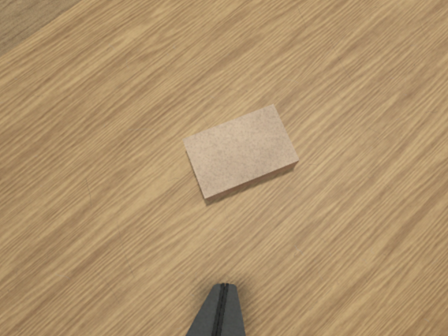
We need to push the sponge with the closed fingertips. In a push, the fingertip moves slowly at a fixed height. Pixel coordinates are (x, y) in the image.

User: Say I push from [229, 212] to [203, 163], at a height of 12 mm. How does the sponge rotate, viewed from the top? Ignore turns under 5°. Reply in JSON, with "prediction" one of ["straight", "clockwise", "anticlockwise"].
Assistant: {"prediction": "clockwise"}
